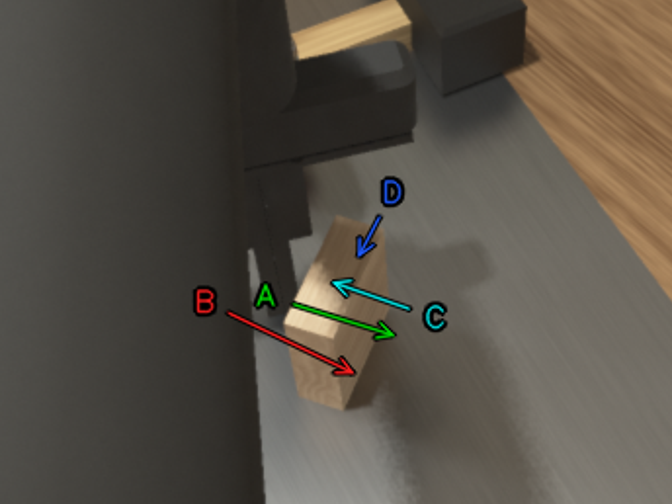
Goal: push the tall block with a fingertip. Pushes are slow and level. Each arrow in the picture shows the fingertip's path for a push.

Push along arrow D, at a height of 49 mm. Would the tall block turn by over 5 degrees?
No
